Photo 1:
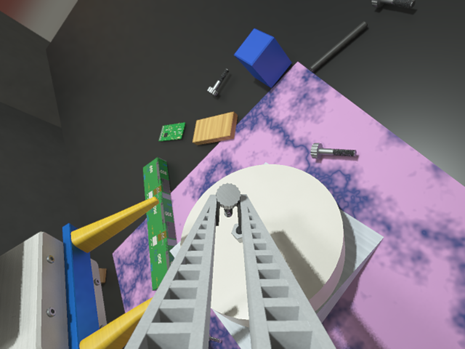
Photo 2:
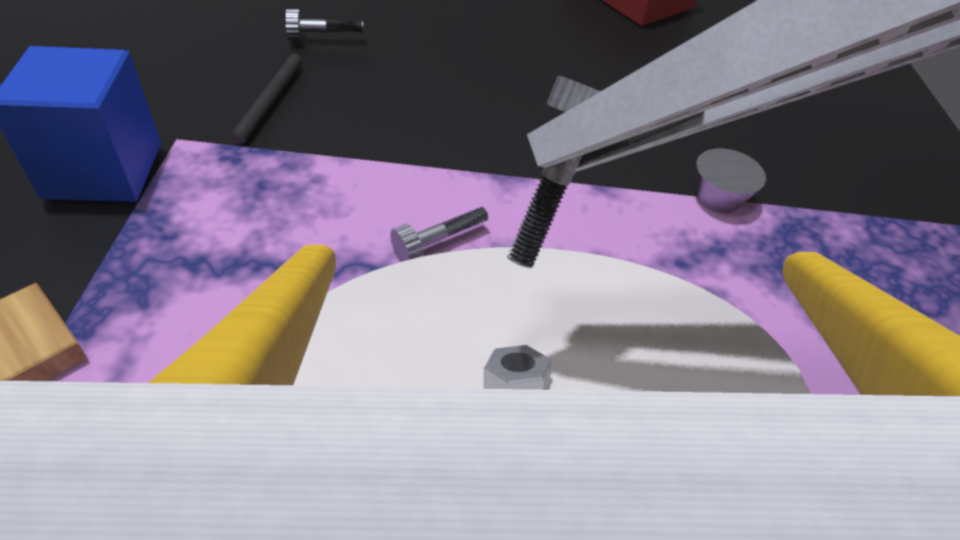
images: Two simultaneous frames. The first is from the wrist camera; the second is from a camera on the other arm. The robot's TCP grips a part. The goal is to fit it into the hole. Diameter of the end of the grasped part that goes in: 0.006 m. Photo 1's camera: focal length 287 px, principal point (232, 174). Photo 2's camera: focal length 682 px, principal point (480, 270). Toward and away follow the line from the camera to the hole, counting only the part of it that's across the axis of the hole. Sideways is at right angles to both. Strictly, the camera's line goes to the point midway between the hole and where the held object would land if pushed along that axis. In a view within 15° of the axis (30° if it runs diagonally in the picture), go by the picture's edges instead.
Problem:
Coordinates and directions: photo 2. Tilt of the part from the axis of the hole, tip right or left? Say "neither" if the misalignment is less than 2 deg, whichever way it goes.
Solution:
Left
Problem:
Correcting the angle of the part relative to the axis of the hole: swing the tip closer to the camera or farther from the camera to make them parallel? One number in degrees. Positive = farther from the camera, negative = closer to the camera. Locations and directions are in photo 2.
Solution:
12
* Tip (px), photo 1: (228, 213)
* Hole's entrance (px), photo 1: (240, 229)
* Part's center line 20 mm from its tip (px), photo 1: (228, 203)
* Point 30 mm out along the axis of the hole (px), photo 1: (226, 209)
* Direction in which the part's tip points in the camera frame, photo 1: [-0.01, 0.43, 0.90]
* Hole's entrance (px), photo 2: (517, 362)
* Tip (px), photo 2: (519, 262)
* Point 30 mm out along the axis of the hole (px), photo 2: (521, 236)
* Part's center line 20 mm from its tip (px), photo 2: (559, 169)
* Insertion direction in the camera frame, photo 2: [0.00, 0.89, 0.46]
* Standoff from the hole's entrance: 24.6 mm
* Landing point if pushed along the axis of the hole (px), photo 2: (516, 363)
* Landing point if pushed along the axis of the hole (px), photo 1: (239, 230)
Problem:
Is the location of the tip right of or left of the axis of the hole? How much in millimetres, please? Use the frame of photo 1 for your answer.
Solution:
0.5 mm left
